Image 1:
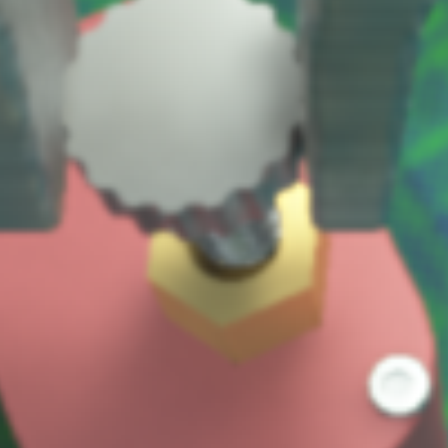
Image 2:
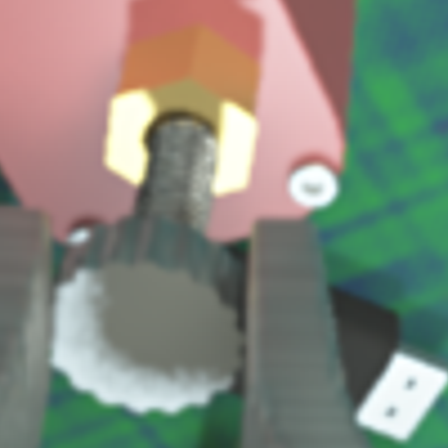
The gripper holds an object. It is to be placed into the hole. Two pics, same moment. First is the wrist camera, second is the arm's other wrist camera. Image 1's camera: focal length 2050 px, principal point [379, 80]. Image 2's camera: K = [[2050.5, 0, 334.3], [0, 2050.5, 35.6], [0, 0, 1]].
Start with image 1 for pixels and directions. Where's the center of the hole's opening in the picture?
[233, 236]
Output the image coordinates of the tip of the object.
[239, 225]
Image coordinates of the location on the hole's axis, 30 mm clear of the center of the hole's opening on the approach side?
[180, 88]
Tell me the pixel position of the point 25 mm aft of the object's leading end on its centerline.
[189, 112]
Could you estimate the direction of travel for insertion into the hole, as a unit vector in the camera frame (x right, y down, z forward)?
[0.07, 0.44, 0.89]
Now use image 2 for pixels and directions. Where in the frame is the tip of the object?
[185, 149]
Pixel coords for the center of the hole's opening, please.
[180, 142]
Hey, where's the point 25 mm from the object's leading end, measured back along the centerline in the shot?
[149, 313]
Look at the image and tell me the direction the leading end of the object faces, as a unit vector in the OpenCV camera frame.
[0.08, -0.57, 0.81]
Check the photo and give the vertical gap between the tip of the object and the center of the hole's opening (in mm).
2 mm
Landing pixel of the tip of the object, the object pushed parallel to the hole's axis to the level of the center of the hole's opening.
[187, 140]
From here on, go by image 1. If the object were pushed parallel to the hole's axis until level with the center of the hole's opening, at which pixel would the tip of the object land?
[242, 232]
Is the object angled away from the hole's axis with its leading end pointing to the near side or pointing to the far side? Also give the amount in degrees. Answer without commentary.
Far side, 1 degree
